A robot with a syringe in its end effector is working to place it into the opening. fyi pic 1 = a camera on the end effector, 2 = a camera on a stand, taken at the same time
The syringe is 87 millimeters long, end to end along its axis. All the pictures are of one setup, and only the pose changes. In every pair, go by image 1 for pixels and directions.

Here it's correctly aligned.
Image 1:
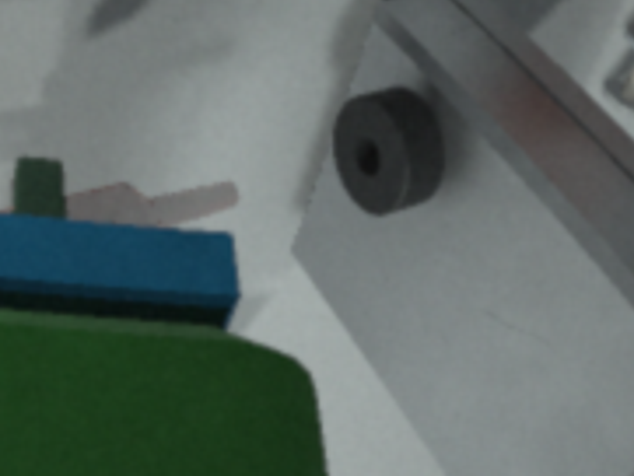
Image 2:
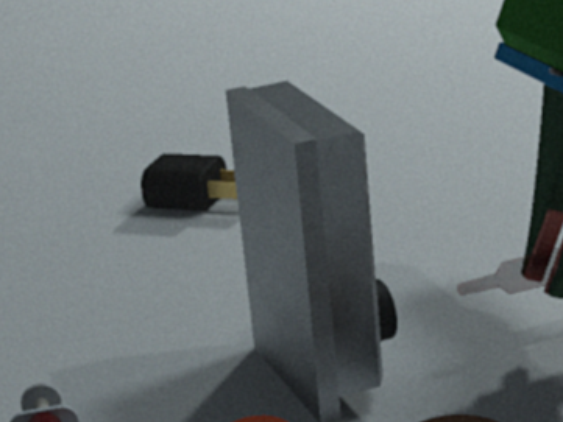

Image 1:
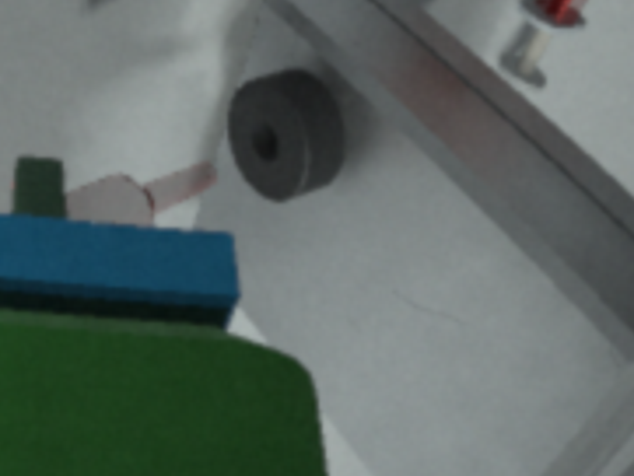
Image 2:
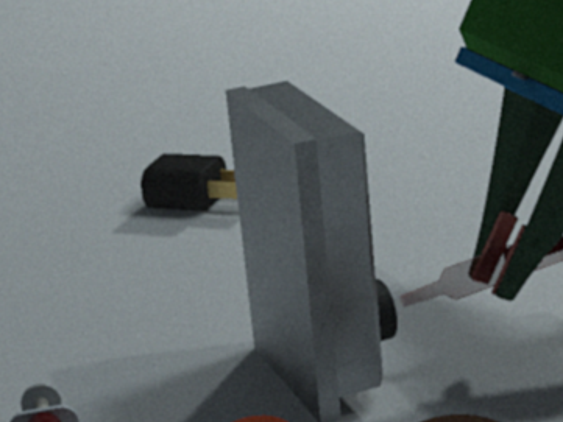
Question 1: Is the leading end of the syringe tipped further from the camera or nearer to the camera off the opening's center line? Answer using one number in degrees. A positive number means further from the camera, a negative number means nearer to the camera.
7
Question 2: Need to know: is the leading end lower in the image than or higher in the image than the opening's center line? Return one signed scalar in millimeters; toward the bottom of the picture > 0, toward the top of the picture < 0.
2
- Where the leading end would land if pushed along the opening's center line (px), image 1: [249, 159]

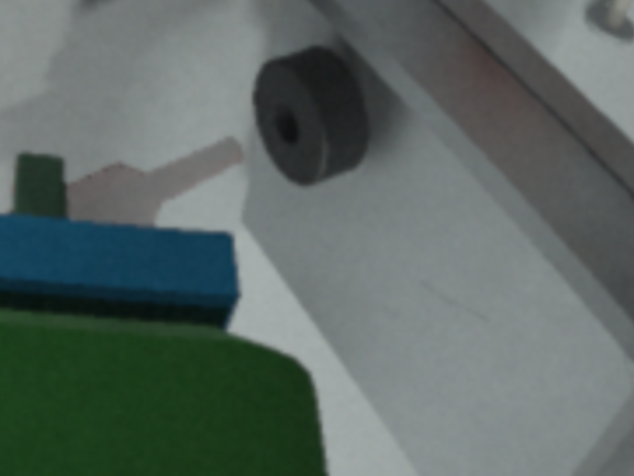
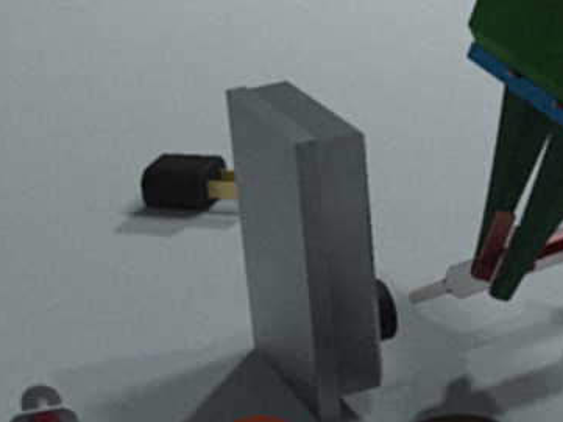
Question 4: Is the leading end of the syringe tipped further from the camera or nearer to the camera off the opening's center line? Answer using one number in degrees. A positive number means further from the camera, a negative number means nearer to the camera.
-6
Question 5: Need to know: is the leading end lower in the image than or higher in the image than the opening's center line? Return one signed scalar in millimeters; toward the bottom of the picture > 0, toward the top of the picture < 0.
1
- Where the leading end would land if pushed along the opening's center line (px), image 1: [290, 129]

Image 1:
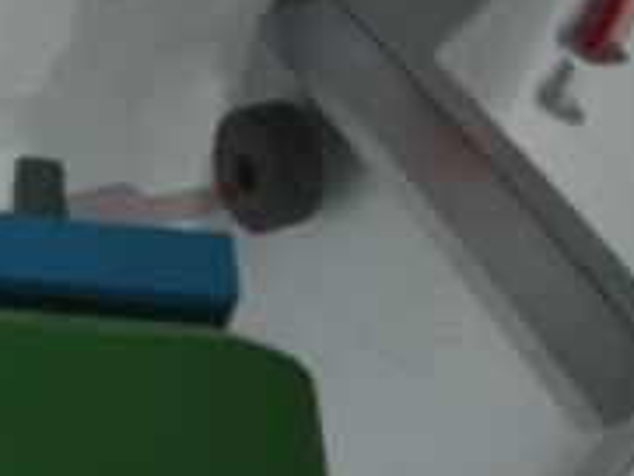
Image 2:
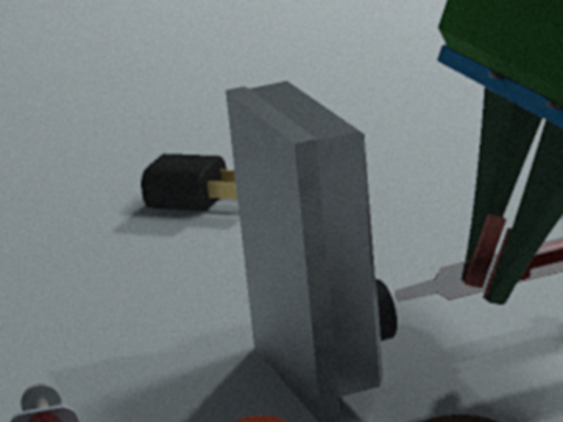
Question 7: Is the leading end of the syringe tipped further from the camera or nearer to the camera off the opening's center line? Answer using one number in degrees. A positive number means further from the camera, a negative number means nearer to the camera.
0
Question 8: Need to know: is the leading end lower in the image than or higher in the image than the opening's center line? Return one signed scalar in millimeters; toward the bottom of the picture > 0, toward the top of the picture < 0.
2
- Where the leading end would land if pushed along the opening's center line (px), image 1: [255, 187]

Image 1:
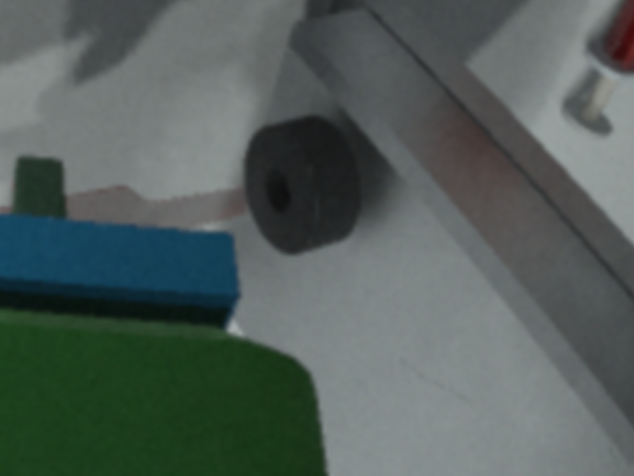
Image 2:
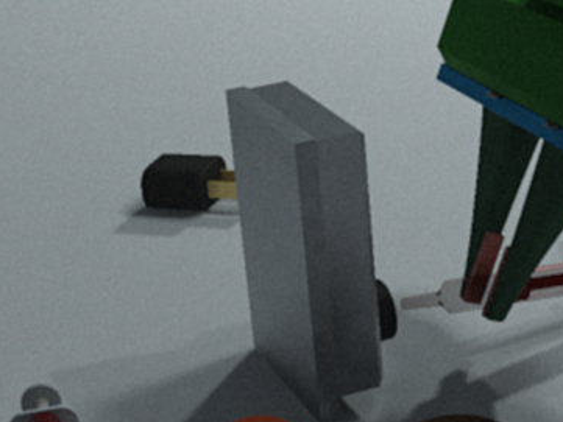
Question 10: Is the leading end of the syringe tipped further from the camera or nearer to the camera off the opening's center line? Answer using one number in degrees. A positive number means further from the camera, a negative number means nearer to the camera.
-9
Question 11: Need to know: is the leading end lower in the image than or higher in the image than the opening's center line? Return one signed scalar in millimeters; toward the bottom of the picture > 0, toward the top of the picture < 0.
0
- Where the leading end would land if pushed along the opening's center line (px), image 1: [277, 191]

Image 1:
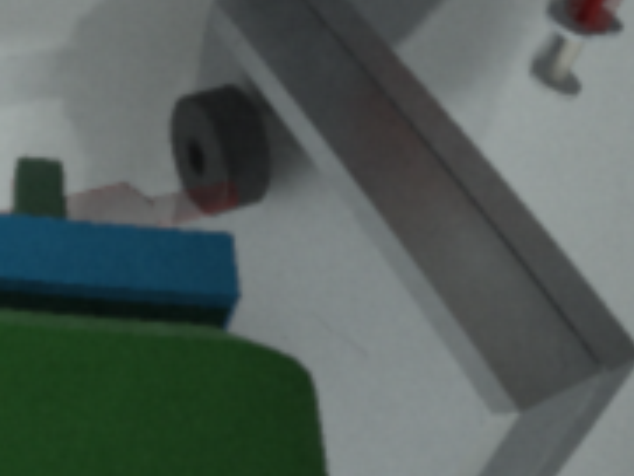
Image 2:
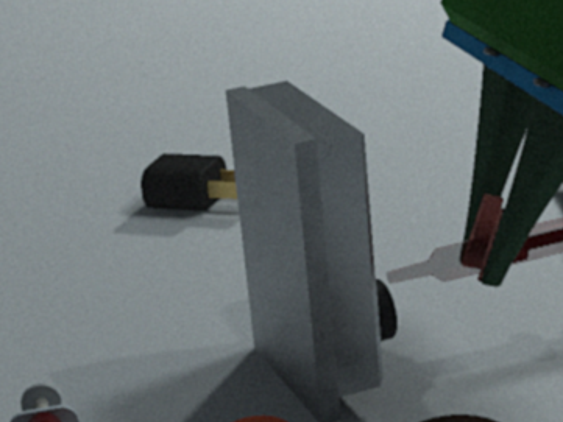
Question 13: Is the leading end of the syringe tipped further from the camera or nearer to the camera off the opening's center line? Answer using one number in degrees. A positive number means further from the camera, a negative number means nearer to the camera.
5
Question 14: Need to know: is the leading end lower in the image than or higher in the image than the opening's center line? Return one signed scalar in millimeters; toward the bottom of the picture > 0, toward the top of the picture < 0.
6
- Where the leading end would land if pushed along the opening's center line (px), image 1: [234, 193]
